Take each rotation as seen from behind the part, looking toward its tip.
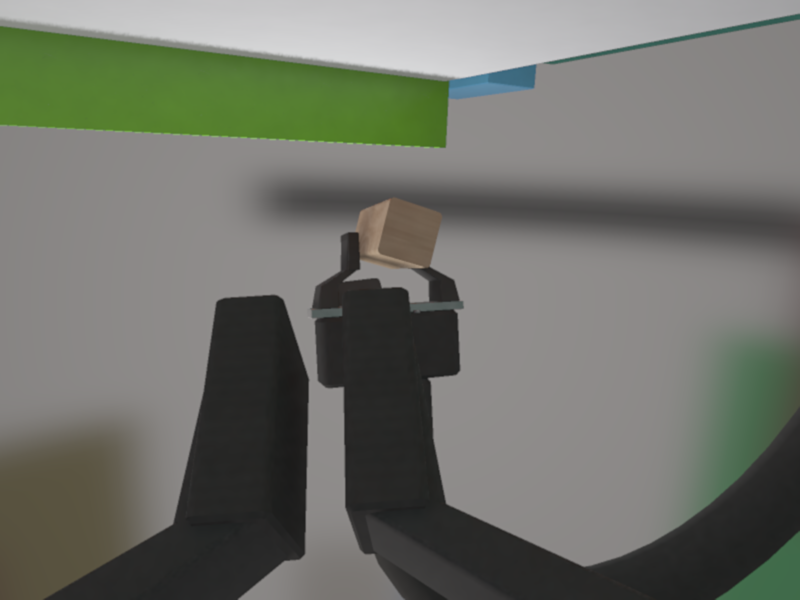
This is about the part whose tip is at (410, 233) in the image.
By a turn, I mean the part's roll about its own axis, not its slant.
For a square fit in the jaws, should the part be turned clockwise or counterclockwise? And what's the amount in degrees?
Clockwise, 17 degrees

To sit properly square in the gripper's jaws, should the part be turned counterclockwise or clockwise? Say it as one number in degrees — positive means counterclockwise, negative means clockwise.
-17

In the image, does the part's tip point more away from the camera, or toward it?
Toward
